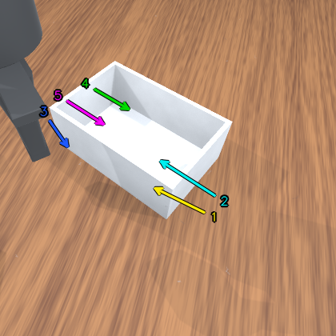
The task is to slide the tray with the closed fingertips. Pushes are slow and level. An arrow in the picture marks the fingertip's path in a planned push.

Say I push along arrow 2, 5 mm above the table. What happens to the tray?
It slides along with almost no turn.
